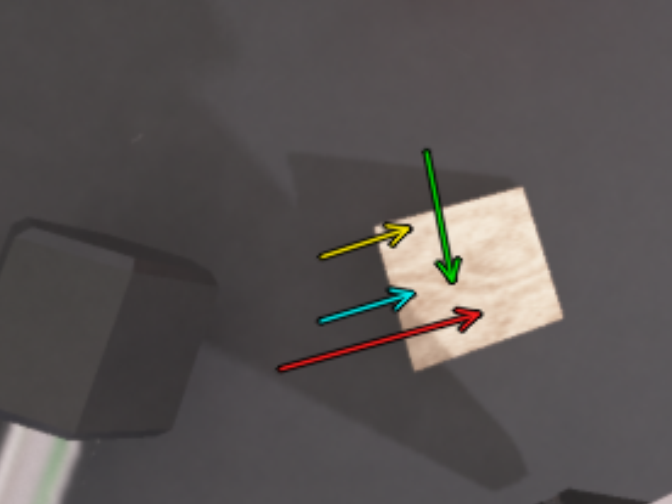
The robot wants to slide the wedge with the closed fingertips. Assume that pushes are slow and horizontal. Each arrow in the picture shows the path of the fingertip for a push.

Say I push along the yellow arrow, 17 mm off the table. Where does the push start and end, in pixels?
From (321, 256) to (407, 229)

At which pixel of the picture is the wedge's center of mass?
(452, 279)

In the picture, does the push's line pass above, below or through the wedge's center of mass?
Above it

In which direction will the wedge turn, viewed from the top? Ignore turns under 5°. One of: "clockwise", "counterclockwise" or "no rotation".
clockwise
